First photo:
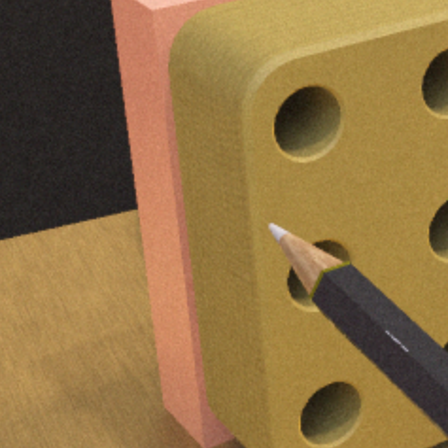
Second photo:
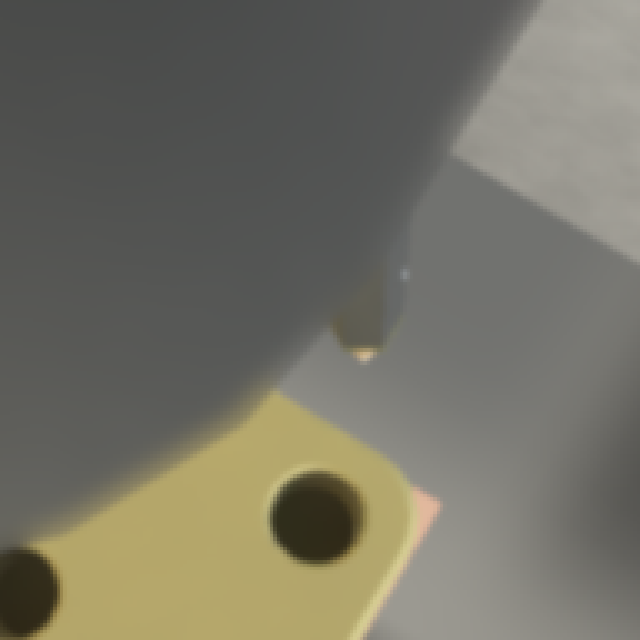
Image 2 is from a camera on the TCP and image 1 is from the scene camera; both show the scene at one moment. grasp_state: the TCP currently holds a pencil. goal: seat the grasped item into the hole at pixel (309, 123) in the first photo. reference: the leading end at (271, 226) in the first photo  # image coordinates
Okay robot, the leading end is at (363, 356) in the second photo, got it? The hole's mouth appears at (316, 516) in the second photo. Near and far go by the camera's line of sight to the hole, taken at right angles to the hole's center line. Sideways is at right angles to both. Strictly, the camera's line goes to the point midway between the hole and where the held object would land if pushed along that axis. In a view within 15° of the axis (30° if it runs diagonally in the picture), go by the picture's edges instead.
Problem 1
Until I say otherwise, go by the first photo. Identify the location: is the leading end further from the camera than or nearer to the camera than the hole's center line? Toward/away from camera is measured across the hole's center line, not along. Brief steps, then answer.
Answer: Leading end at (271, 226), hole at (309, 123)
Gap along the axis ≈ 24.1 mm
Pushed straight in, it lands at (211, 179)
Its miss has a component of 45.9 px nearer to the camera
Scale that way ≈ 4.31 px/mm
Offset = 45.9 / 4.31 = 10.6 mm
Answer: nearer
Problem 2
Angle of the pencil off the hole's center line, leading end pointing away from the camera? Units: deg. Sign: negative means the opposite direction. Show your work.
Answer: If it were straight, the pencil would be seen about 36° from end-on
It's seen about 39° from end-on
Its tail end leans 39 - 36 = 3° further from the camera, so its leading end points nearer to the camera
Answer: -3
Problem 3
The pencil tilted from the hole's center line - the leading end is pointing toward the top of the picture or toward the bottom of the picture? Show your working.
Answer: Leading end at (271, 226)
50 mm back along its center line: (418, 367)
If it were straight, that would be at (423, 344)
The difference has a component of 21.9 px toward the bottom of the picture
At about 6.52 px/mm, that's 21.9 / 6.52 = 3.4 mm
Its tail end leans asin(3.4 / 50) = 4° that way, so its leading end points toward the top of the picture
Answer: up
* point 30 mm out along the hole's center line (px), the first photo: (390, 175)
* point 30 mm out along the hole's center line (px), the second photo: (322, 502)
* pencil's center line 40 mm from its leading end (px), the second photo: (363, 286)
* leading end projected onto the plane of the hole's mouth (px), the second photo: (355, 379)
